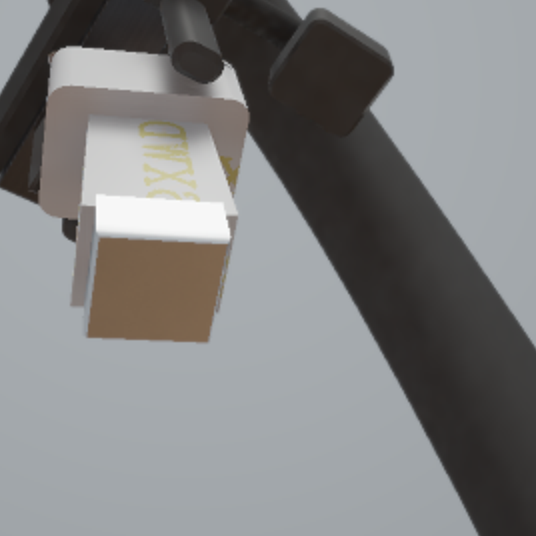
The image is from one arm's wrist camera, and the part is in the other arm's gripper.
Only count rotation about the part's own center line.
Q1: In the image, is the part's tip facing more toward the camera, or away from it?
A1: Toward

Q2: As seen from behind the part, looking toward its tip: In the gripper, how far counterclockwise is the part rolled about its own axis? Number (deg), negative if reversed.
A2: -23

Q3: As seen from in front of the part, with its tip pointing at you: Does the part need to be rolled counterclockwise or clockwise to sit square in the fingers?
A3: Clockwise
